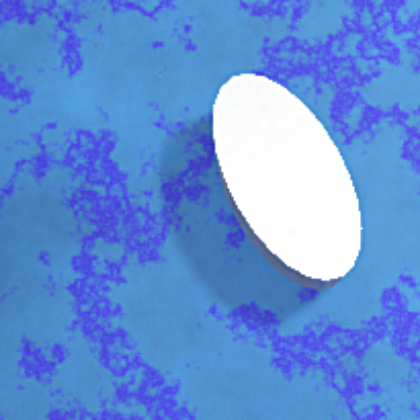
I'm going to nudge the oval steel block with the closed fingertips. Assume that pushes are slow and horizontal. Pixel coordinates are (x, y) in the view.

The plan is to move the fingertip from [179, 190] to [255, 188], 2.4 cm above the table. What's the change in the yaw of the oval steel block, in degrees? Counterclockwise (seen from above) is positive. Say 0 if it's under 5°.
0
